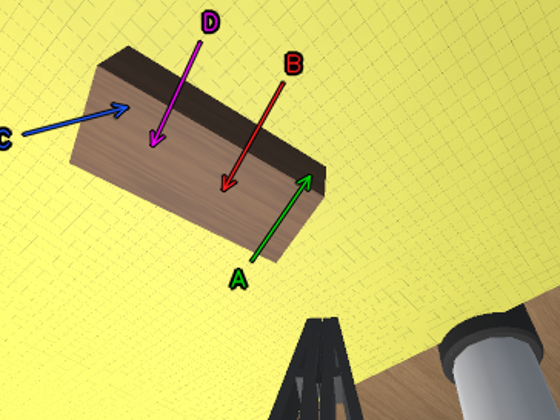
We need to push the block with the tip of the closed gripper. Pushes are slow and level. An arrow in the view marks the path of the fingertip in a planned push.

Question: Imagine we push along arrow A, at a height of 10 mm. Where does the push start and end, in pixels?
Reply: From (251, 260) to (309, 176)

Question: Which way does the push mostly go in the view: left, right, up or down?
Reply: up

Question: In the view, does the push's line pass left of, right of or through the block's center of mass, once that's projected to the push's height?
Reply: Right of it

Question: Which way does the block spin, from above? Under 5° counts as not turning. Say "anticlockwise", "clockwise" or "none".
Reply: anticlockwise
